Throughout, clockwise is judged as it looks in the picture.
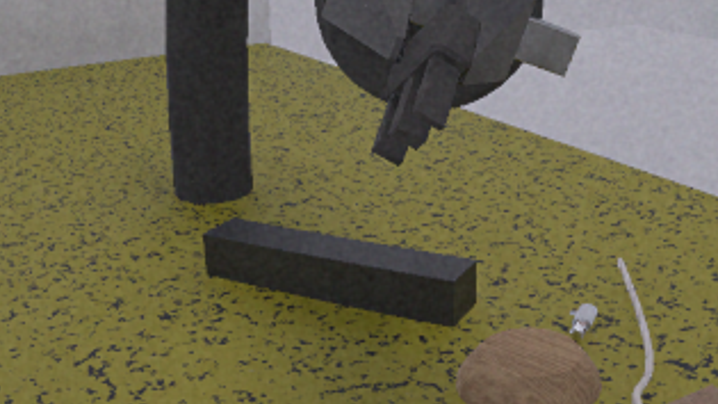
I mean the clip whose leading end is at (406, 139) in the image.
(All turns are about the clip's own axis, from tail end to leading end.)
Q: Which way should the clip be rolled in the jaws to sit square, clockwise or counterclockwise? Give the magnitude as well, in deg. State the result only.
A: Counterclockwise, 16°
